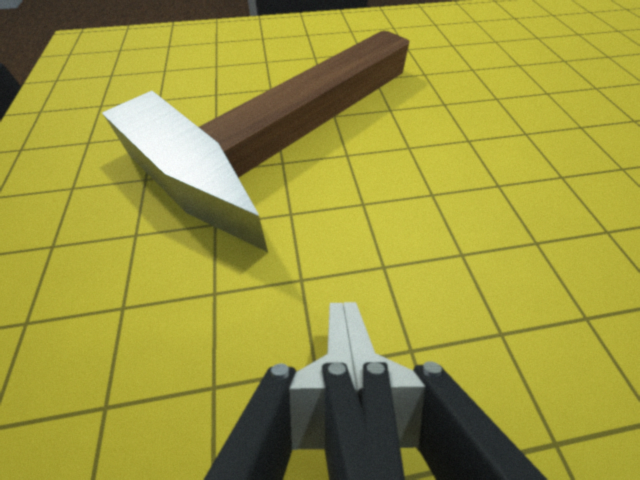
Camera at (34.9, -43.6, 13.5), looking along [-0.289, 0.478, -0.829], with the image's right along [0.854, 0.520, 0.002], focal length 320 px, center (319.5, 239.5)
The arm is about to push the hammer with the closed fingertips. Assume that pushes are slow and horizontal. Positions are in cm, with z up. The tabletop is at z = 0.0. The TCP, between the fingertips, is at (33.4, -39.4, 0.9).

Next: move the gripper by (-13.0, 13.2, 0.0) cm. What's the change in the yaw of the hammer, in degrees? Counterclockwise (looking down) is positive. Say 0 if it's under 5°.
60

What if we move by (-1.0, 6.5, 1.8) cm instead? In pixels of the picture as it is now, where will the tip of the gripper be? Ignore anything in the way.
(394, 183)
